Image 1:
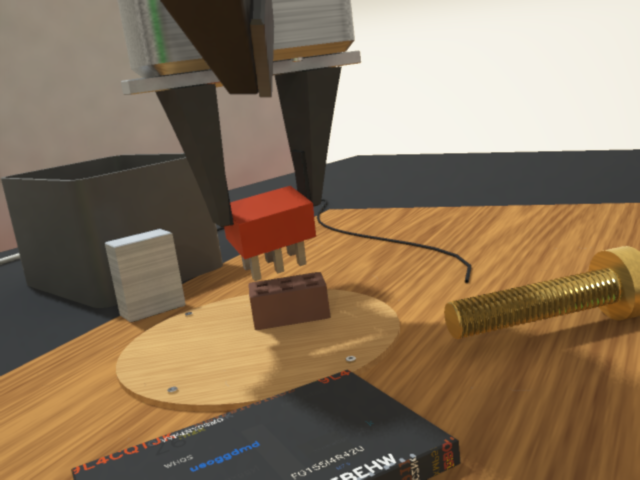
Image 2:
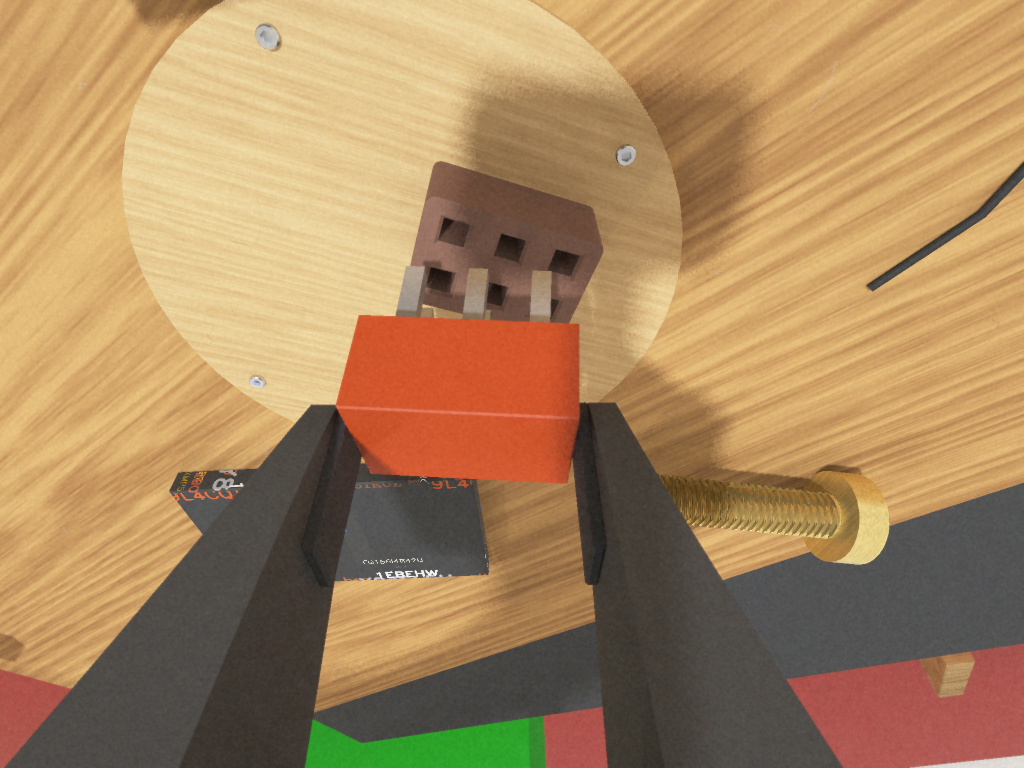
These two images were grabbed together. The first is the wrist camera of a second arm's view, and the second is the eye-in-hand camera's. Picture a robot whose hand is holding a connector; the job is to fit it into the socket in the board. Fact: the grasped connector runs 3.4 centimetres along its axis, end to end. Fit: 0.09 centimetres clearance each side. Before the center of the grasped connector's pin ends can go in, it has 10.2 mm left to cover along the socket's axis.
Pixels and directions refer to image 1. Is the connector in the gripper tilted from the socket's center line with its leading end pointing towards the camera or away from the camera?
away
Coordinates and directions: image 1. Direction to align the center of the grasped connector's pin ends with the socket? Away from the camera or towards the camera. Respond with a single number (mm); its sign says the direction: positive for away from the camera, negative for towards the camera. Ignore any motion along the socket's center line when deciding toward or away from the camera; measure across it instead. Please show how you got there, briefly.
Image 1: leading end at [274, 265], socket at [286, 284]
Image 2: leading end at [480, 296], socket at [501, 273]
Let g be the gap along the axis, d the offset away from image 1's camera, and s the offset to the right in image 1
s ≈ -4.4 mm
In image 1 it looks 9.8 mm out along the axis: 0.96 g + 0.3 d = 9.8
In image 2 it looks 4.4 mm out along the axis: 0.54 g - 0.8 d + 0.27 s = 4.4
Solving: g = 10.2 mm, d = -0.1 mm
=> 0.1
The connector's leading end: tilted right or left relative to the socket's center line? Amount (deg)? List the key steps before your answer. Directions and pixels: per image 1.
Leading end at [274, 265]
30 mm back along its center line: [267, 211]
If it were straight, that would be at [265, 206]
The difference has a component of 0.6 px right
At about 2.1 px/mm, that's 0.6 / 2.1 = 0.3 mm
Its rear end leans asin(0.3 / 30) = 1° that way, so its leading end points left
=> left, 1°
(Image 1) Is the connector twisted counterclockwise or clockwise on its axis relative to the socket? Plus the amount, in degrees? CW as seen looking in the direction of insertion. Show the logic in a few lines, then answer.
Across its leading end, its midline runs from [248, 274] to [299, 257]
Matched to the socket, that would run from [247, 270] to [302, 261]
So it's rolled about 18° counterclockwise
=> counterclockwise, 18°
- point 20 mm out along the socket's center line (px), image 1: [280, 245]
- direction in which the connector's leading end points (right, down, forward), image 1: [0.09, 0.88, 0.47]
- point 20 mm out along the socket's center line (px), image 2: [501, 331]
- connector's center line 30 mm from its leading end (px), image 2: [465, 428]
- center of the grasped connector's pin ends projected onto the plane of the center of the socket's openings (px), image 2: [481, 268]
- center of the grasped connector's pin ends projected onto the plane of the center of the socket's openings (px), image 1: [277, 285]
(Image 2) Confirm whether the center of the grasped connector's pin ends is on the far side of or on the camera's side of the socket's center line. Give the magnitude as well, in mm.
camera's side, 1.2 mm
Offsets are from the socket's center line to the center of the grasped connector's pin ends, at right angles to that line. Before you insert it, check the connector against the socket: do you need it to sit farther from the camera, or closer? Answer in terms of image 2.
Farther
